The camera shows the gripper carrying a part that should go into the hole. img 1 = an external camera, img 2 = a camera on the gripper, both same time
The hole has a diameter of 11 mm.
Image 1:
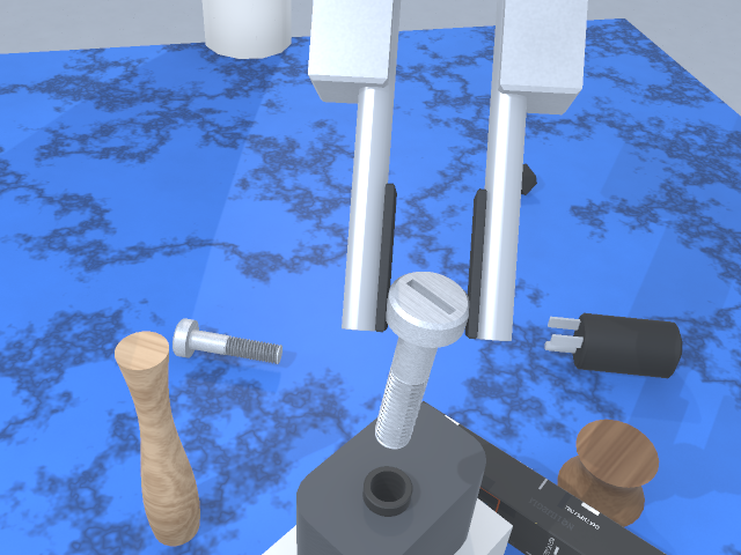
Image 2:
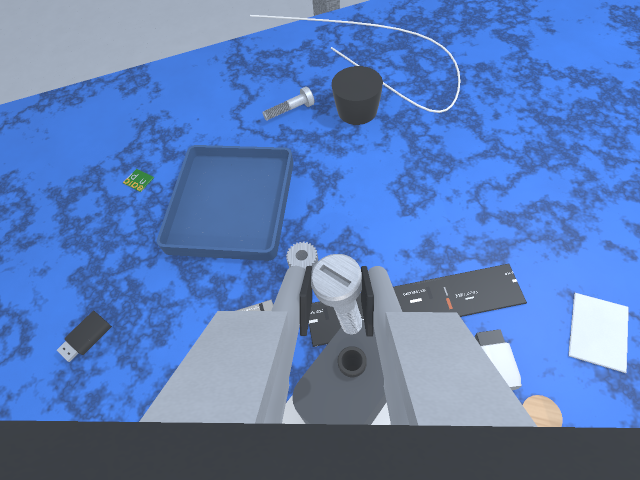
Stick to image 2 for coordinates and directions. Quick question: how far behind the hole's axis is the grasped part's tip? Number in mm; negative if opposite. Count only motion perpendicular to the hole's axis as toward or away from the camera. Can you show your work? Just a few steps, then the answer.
Image 2: leading end at (351, 324), hole at (352, 360)
Image 1: leading end at (392, 434), hole at (388, 486)
Let g be the gap along the axis, d the offset away from image 2's camera, and s the offset to the right in image 2
s ≈ 1.1 mm
In image 2 it looks 15.9 mm out along the axis: 0.27 g + 0.96 d - 0.01 s = 15.9
In image 1 it looks 13.4 mm out along the axis: 0.56 g - 0.83 d - 0.06 s = 13.4
Solving: g = 34.3 mm, d = 6.9 mm
=> 6.9

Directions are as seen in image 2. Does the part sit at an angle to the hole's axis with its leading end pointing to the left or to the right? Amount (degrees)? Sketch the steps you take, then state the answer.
Leading end at (351, 324)
50 mm back along its center line: (335, 277)
If it were straight, that would be at (348, 276)
The difference has a component of 13.0 px to the left
At about 2.74 px/mm, that's 13.0 / 2.74 = 4.7 mm
Its top leans asin(4.7 / 50) = 5° that way, so its leading end points to the right
=> right, 5°

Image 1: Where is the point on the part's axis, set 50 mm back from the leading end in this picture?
(429, 302)

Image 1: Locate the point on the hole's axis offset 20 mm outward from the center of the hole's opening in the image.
(393, 446)

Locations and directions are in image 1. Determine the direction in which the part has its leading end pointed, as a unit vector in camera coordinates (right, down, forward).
[-0.15, 0.74, 0.65]

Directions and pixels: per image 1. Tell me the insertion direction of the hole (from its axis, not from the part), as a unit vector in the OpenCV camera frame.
[-0.06, 0.75, 0.66]

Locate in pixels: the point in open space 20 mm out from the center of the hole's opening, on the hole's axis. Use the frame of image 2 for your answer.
(351, 348)

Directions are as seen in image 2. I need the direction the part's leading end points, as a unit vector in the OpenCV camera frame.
[0.16, 0.50, 0.85]

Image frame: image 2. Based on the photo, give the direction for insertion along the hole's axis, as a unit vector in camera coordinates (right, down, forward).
[0.07, 0.51, 0.86]

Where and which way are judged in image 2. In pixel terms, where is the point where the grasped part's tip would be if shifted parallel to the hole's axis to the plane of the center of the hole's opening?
(353, 347)

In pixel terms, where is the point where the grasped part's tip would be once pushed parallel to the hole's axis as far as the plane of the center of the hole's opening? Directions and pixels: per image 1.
(383, 505)
